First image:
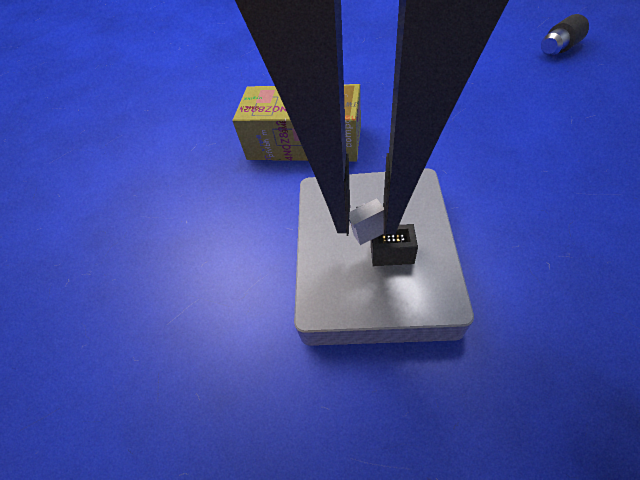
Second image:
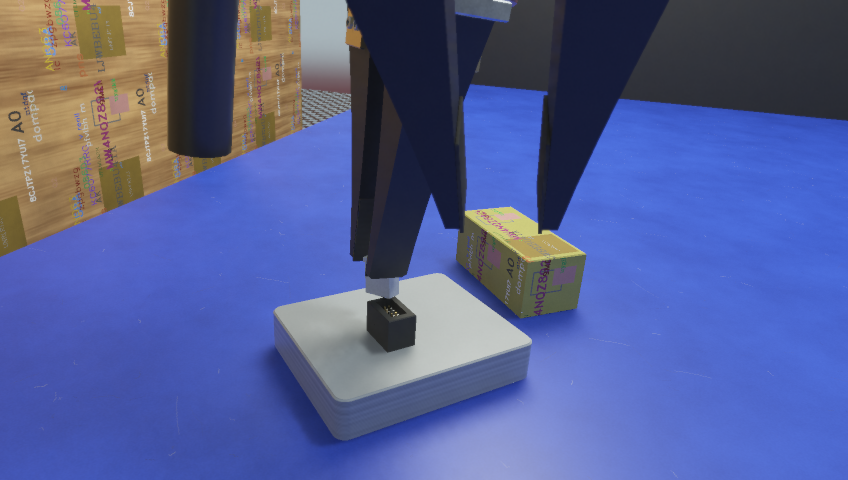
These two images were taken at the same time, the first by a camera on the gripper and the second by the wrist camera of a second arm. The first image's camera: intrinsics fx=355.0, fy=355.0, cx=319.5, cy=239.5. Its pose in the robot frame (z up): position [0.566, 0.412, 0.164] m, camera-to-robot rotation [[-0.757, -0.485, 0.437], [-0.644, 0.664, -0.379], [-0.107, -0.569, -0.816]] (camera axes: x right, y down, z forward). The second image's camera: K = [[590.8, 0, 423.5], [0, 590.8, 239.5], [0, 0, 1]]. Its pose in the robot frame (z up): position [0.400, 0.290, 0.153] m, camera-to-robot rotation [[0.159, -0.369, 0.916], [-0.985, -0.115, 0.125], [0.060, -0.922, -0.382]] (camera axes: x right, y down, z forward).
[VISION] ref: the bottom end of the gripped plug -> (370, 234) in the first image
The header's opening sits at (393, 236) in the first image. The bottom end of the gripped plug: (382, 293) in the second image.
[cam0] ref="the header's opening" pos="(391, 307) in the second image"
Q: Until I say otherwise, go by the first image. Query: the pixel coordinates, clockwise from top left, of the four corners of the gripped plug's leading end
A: (353, 235), (379, 222), (386, 232), (360, 245)
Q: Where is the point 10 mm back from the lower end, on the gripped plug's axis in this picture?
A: (367, 220)
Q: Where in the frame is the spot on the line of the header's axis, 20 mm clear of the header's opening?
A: (396, 207)
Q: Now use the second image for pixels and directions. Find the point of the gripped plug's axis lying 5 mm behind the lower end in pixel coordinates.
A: (382, 282)
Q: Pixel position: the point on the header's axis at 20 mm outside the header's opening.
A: (393, 263)
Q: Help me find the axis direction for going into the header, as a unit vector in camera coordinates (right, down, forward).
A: [-0.06, 0.92, 0.38]
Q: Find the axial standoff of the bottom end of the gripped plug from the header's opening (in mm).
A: 1.3
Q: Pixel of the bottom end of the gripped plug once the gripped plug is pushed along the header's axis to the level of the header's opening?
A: (382, 296)
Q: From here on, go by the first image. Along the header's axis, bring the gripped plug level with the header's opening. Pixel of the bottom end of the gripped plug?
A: (369, 235)
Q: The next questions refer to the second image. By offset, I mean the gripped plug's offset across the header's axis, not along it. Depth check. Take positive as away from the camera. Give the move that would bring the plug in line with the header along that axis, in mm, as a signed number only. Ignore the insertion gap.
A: -9.6
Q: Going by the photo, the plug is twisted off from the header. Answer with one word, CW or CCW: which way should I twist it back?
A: CW
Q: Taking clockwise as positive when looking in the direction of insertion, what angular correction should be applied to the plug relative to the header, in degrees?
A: 23°
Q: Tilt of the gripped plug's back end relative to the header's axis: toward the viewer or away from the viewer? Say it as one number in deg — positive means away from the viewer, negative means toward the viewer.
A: +7
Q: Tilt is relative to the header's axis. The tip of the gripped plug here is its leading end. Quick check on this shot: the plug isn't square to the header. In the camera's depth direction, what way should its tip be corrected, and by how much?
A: Away from the camera, 7°
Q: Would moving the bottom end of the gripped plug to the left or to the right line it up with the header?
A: right
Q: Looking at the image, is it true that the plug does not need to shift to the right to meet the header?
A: No
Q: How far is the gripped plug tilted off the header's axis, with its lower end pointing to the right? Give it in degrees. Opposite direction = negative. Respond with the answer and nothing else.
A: +3
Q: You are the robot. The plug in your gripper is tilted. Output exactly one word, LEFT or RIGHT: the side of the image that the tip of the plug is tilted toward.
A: RIGHT
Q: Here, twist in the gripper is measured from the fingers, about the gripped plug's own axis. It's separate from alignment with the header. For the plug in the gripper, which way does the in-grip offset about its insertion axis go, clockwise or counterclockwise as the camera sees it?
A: counterclockwise
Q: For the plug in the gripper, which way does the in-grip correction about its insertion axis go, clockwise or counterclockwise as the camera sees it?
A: clockwise
